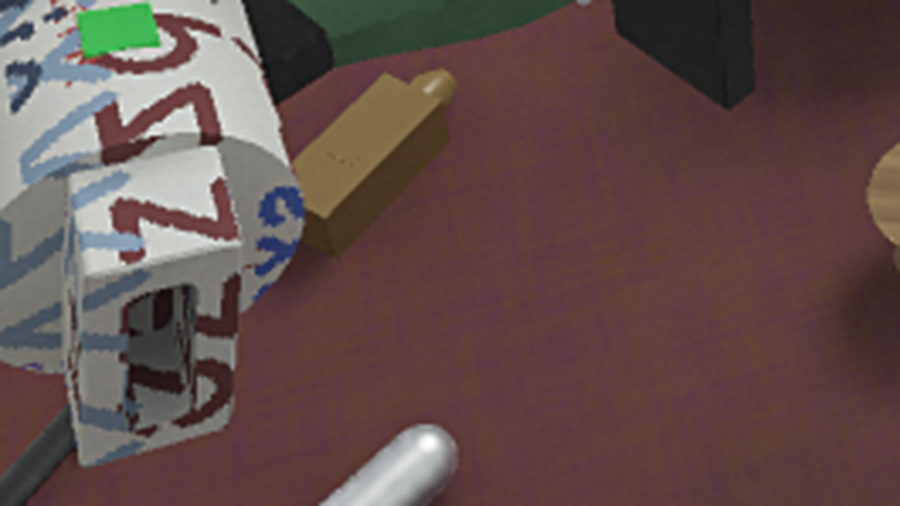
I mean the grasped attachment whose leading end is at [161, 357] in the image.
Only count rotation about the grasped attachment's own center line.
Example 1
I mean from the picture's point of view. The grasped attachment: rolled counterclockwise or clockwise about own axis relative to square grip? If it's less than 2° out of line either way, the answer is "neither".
clockwise

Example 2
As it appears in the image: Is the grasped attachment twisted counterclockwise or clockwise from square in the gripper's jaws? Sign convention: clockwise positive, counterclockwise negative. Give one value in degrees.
14

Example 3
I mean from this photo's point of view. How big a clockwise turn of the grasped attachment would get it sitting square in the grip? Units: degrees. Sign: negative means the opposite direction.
-14
